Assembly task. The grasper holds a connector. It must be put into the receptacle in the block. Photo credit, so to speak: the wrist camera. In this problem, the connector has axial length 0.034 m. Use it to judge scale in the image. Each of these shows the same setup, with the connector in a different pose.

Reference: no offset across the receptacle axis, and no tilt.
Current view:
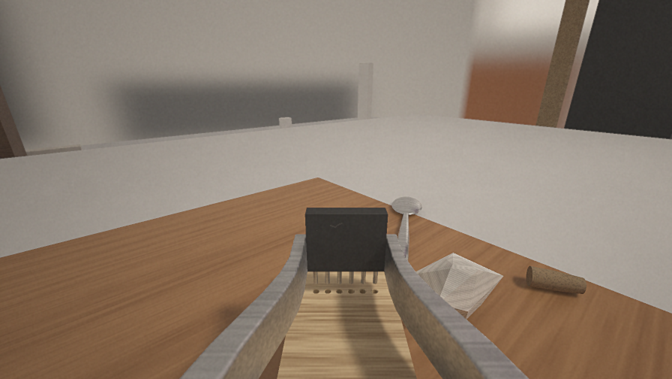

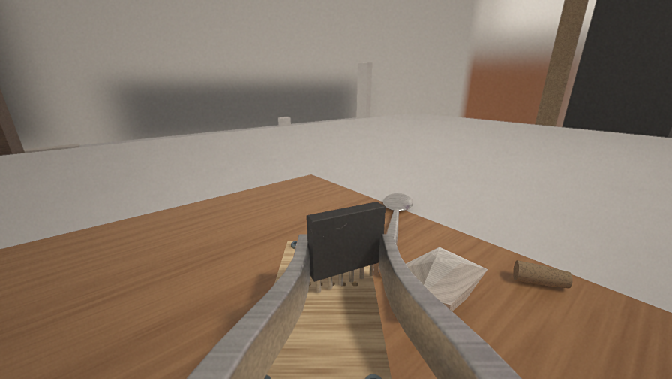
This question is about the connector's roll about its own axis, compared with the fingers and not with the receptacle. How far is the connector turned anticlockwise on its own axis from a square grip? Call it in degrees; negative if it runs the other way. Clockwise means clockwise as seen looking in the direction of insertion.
26
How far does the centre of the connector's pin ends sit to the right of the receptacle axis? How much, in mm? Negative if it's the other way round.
8.9
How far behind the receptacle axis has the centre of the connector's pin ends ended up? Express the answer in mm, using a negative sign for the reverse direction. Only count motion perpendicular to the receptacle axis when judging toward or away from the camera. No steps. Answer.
-0.2
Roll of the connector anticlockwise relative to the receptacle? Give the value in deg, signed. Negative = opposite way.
26
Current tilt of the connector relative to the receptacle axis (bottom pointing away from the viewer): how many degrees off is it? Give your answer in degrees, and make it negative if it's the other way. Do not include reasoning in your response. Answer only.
0
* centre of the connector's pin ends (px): (346, 282)
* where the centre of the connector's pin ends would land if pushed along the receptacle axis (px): (346, 283)
